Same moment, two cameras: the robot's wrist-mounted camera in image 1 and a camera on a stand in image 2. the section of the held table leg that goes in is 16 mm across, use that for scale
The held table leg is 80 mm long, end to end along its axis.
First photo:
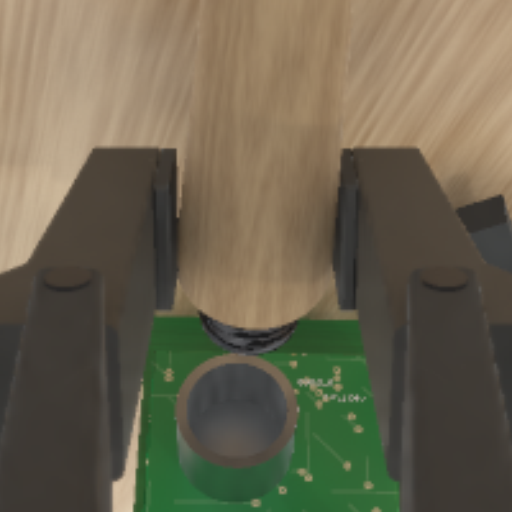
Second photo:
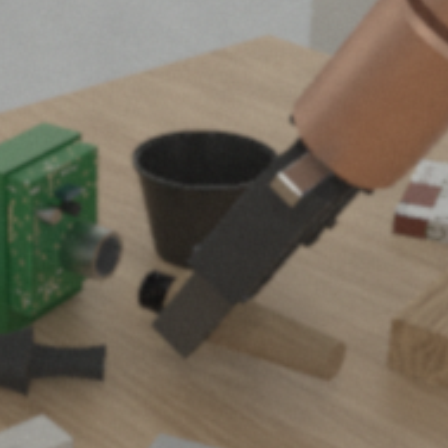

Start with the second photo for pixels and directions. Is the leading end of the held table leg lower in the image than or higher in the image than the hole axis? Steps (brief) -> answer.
Tip at (148, 288), hole at (107, 256)
Gap along the axis ≈ 19.8 mm
Pushed straight in, it lands at (105, 273)
Its miss has a component of 17.2 px down in the image
Scale that way ≈ 2.63 px/mm
Offset = 17.2 / 2.63 = 6.5 mm
=> lower

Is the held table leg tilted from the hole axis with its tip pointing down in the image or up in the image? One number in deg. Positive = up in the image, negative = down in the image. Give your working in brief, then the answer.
Tip at (148, 288)
50 mm back along its center line: (262, 333)
If it were straight, that would be at (263, 328)
The difference has a component of 4.9 px down in the image
At about 2.81 px/mm, that's 4.9 / 2.81 = 1.7 mm
Its tail end leans asin(1.7 / 50) = 2° that way, so its tip points up in the image
=> 2

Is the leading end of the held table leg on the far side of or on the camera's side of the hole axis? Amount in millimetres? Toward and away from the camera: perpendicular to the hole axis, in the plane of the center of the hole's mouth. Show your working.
The second photo: tip at (148, 288), hole at (107, 256)
The first photo: tip at (248, 312), hole at (236, 408)
Let g be the gap along the axis, d the offset away from the second photo's camera, and s the offset downward in the second photo
s ≈ 6.6 mm
In the second photo it looks 18.3 mm out along the axis: 0.86 g + 0.52 d = 18.3
In the first photo it looks 1.1 mm across the axis (right is positive): -0.86 d + 0.52 s = 1.1
Solving: g = 19.6 mm, d = 2.7 mm
=> 2.7 mm to the far side
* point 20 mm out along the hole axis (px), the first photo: (239, 352)
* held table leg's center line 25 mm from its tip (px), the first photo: (257, 217)
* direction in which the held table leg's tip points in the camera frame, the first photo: [-0.05, 0.63, 0.78]
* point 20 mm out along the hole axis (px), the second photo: (151, 271)
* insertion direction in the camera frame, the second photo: [-0.82, -0.25, 0.52]
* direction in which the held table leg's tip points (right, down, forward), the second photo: [-0.81, -0.28, 0.52]
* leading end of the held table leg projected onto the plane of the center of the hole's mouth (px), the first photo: (245, 370)

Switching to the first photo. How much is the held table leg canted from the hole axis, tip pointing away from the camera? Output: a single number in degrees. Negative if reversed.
-2

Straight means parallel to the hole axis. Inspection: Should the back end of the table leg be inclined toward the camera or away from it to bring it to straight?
The back end should be inclined 2° toward the camera.
